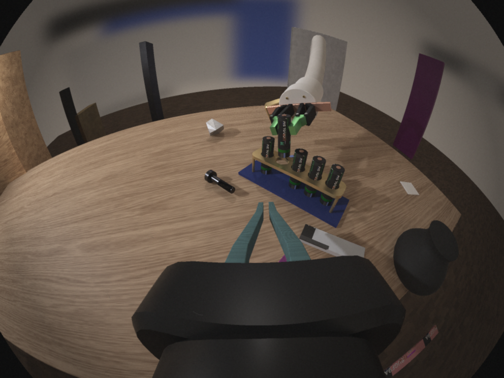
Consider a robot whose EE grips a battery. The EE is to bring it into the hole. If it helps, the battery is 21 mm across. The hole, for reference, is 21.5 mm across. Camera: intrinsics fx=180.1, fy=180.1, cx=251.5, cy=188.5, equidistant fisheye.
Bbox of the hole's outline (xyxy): [276, 157, 288, 164]
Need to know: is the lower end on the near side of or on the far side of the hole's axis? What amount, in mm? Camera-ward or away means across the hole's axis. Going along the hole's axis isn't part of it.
Can't tell exactly from this view: probably between 4.0 mm to the near side and 10.0 mm to the far side. I'd look again from closer, or from another side.
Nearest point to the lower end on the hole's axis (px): (282, 156)
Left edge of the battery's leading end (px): (278, 154)
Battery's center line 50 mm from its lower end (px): (284, 127)
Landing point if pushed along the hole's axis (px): (283, 158)
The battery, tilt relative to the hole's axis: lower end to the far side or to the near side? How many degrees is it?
Near side, 2°
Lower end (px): (284, 154)
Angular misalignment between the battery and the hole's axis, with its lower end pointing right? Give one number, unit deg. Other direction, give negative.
6
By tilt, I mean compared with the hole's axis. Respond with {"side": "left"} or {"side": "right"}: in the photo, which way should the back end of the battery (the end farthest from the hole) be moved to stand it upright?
{"side": "right"}
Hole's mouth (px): (282, 160)
